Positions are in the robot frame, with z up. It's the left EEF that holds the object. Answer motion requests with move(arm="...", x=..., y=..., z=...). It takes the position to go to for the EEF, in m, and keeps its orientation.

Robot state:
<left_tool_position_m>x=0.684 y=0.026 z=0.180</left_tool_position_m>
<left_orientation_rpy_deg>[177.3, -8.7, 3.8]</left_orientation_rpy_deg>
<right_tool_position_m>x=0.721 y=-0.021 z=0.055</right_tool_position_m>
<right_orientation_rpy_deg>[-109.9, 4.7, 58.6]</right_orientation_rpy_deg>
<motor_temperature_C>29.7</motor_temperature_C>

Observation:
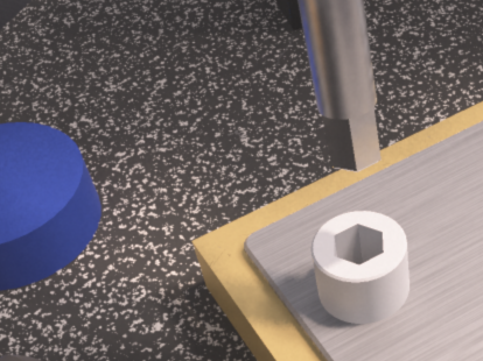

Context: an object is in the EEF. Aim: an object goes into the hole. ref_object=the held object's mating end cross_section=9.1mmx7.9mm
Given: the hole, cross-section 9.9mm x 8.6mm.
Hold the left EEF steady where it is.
move(arm="left", x=0.684, y=0.026, z=0.180)
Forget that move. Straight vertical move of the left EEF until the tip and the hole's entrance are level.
move(arm="left", x=0.684, y=0.026, z=0.160)
